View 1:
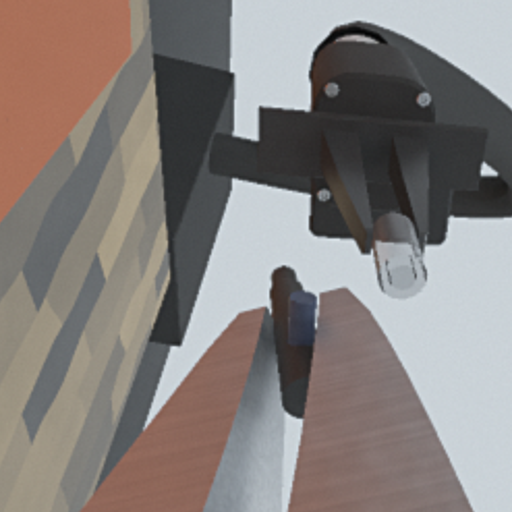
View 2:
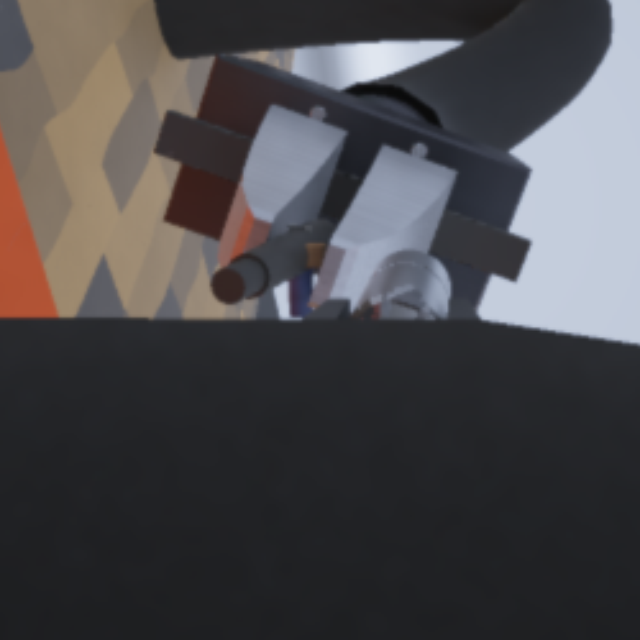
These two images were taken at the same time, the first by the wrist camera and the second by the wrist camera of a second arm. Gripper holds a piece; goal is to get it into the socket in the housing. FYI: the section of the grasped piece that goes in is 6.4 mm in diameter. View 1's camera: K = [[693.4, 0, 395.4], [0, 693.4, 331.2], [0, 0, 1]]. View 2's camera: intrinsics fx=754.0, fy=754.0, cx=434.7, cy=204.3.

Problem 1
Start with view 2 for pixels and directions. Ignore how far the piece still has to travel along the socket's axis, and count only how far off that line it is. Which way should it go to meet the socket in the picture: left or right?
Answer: Right
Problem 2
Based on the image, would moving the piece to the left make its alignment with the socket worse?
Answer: Yes
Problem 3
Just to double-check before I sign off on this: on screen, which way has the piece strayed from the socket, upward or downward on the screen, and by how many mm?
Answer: Downward, 0.7 mm
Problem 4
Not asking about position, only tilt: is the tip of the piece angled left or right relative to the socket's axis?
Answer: left
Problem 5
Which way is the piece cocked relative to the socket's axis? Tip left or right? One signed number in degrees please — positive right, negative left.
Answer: -7
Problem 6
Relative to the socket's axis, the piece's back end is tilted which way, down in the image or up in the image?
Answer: down
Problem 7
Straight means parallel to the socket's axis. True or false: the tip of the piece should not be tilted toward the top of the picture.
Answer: True
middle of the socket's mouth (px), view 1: (402, 277)
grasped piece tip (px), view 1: (283, 276)
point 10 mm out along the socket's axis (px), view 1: (407, 297)
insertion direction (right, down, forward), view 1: [-0.10, -0.54, 0.83]
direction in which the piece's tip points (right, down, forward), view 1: [-0.23, -0.52, 0.82]
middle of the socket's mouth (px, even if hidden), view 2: (409, 290)
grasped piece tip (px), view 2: (227, 286)
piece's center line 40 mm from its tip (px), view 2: (305, 246)
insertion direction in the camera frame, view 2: [-0.03, 0.14, -0.99]
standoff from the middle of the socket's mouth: 4.3 mm
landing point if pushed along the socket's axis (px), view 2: (219, 293)
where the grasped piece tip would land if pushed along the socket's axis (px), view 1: (284, 268)
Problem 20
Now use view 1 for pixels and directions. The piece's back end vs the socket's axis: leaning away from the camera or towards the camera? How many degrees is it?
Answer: 0°
